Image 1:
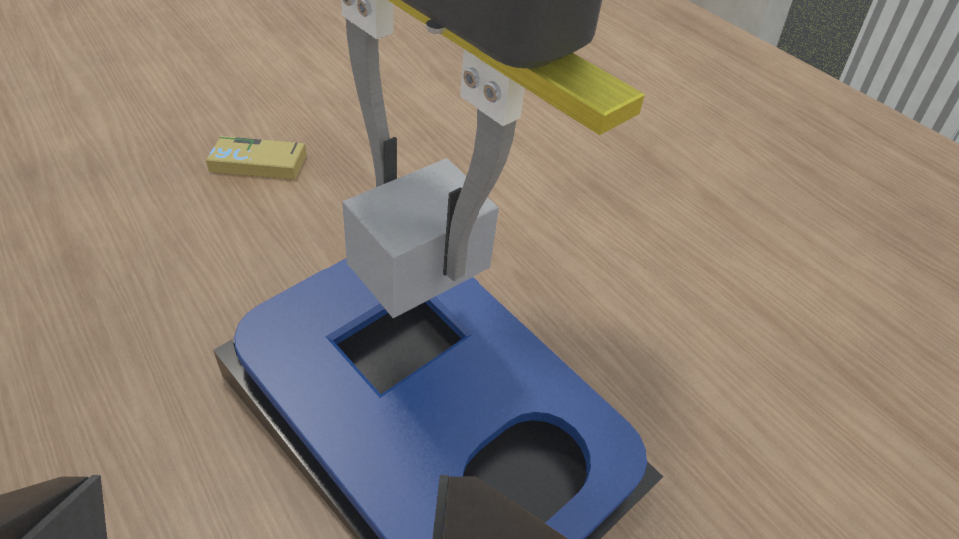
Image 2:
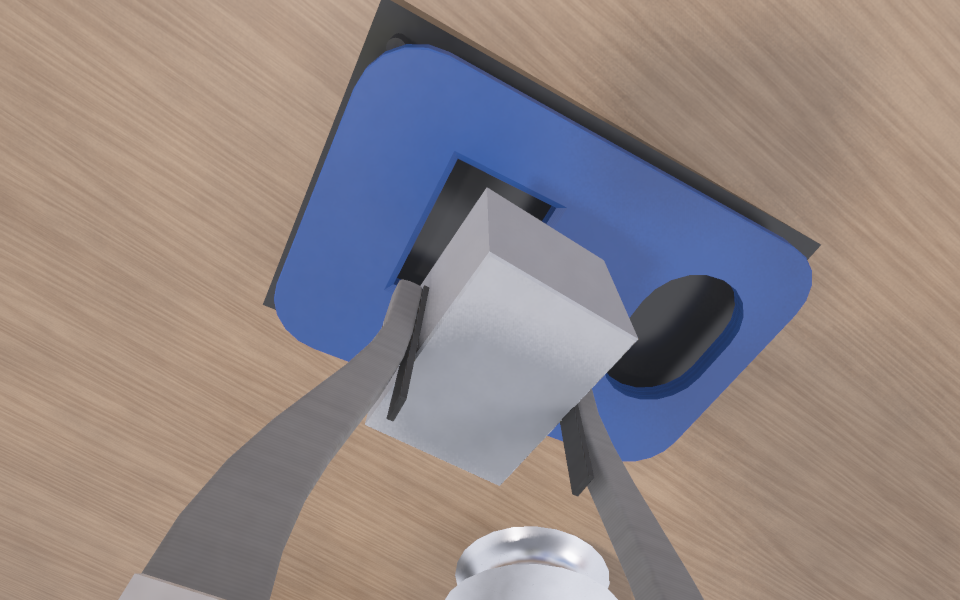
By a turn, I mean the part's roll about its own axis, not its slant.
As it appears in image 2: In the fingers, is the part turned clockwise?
yes
